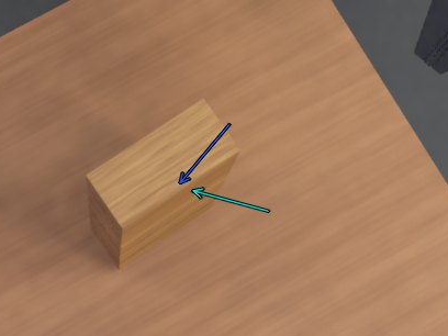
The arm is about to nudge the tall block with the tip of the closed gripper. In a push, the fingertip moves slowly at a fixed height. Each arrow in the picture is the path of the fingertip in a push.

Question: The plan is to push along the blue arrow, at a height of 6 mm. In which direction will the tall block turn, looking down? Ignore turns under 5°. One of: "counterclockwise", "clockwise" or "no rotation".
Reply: no rotation
